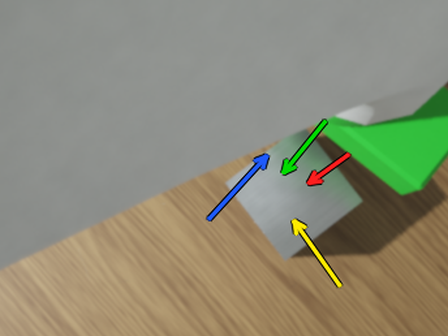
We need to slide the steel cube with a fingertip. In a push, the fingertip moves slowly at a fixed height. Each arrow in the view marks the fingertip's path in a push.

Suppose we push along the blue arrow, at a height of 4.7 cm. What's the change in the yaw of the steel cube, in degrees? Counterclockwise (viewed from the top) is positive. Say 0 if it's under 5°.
-38
